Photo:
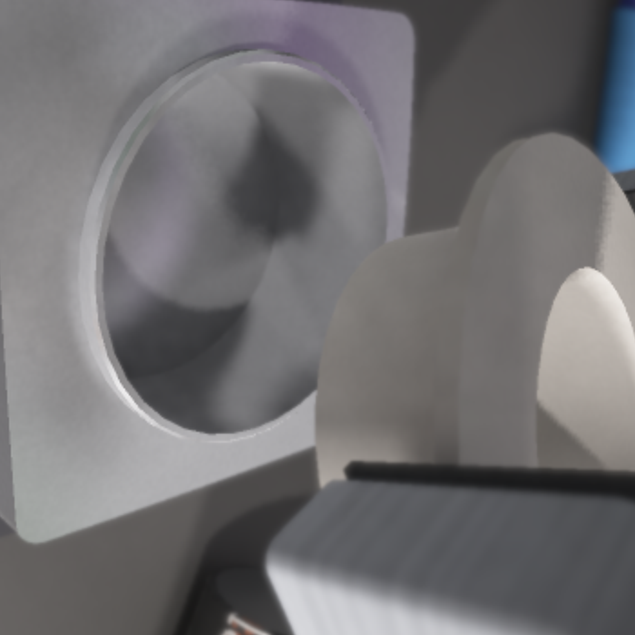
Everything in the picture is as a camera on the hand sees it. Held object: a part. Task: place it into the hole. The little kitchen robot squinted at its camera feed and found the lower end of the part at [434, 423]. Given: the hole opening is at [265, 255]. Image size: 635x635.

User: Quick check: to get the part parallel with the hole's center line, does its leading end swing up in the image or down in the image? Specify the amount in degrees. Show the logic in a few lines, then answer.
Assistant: Leading end at [434, 423]
10 mm back along its center line: [519, 423]
If it were straight, that would be at [512, 462]
The difference has a component of 37.6 px up in the image
At about 10.47 px/mm, that's 37.6 / 10.47 = 3.6 mm
Its tail end leans asin(3.6 / 10) = 21° that way, so its leading end points down in the image
Answer: 21 degrees up
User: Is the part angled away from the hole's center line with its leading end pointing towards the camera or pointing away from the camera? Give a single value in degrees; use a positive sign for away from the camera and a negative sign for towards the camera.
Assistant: +4
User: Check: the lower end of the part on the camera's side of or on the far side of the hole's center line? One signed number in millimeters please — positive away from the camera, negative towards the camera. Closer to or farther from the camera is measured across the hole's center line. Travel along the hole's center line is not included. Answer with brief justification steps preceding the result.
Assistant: Leading end at [434, 423], hole at [265, 255]
Gap along the axis ≈ 22.4 mm
Pushed straight in, it lands at [287, 354]
Its miss has a component of 55.4 px away from the camera
Scale that way ≈ 5.88 px/mm
Offset = 55.4 / 5.88 = 9.4 mm
Answer: +9.4
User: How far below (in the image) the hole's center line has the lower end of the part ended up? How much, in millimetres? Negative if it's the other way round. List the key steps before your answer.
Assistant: Leading end at [434, 423], hole at [265, 255]
Gap along the axis ≈ 22.4 mm
Pushed straight in, it lands at [287, 354]
Its miss has a component of 85.1 px down in the image
Scale that way ≈ 8.62 px/mm
Offset = 85.1 / 8.62 = 9.9 mm
Answer: +9.9
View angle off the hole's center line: 45 degrees
